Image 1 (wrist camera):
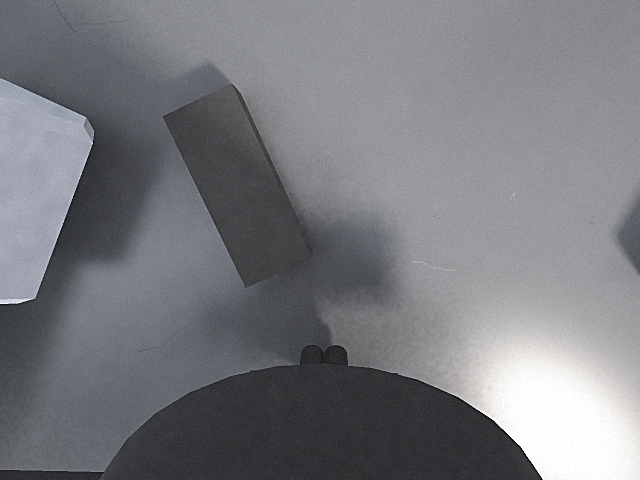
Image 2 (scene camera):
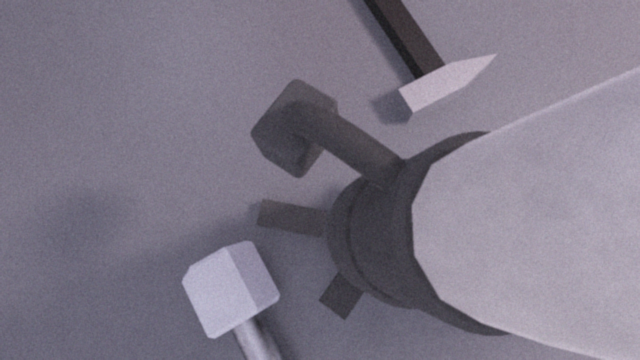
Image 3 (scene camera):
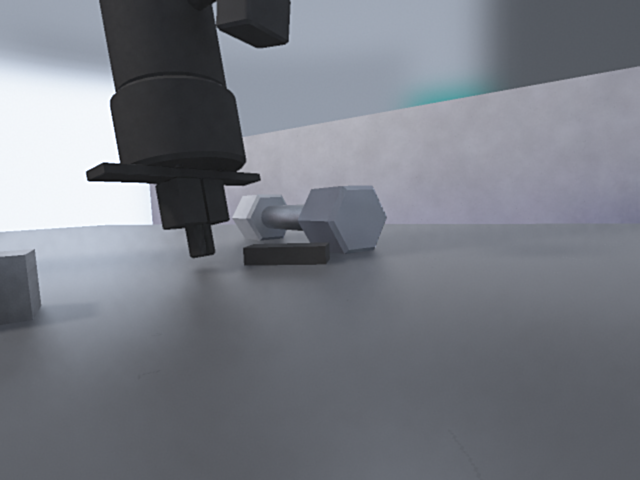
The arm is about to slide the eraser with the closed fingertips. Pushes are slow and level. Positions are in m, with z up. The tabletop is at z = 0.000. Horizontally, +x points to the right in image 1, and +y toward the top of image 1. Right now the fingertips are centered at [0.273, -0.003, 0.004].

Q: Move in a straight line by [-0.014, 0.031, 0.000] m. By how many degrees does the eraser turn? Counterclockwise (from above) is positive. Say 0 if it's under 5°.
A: 0

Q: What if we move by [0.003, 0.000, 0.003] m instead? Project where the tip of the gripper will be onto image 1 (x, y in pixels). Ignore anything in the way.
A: [333, 365]
